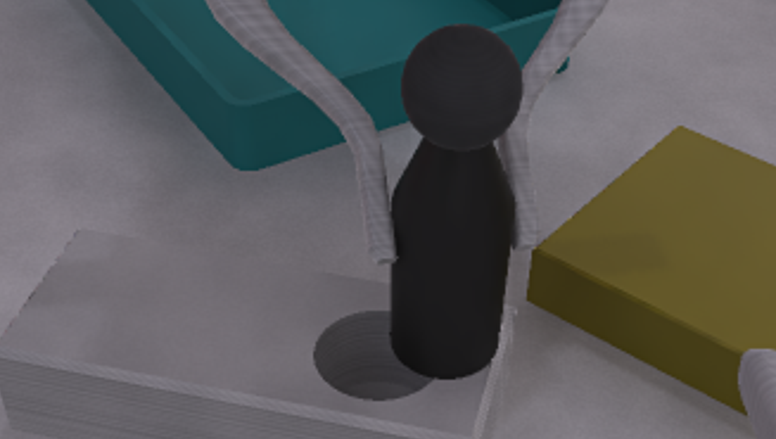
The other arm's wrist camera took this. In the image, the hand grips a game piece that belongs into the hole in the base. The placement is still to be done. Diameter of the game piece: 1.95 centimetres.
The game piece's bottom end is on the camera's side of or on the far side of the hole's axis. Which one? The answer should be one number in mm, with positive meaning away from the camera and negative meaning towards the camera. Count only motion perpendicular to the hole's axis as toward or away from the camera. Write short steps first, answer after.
Bottom at (444, 339), hole at (378, 353)
Gap along the axis ≈ 1.0 mm
Pushed straight in, it lands at (444, 343)
Its miss has a component of 12.5 px away from the camera
Scale that way ≈ 3.9 px/mm
Offset = 12.5 / 3.9 = 3.2 mm
So: 3.2
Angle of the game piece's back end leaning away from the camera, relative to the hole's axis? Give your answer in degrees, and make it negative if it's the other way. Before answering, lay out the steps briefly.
If it were straight, the game piece would be seen about 47° from end-on
It's seen about 42° from end-on
Its back end leans 47 - 42 = 5° towards the camera, so its bottom points away from the camera
So: -5
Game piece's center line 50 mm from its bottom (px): (460, 110)
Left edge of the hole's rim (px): (313, 351)
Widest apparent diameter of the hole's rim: 129 px
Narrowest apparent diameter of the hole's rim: 89 px
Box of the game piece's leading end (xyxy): [392, 302, 495, 378]
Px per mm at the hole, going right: 5.7
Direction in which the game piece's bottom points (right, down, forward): [-0.05, 0.63, 0.78]
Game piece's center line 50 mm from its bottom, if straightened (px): (459, 92)
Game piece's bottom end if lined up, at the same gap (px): (378, 349)
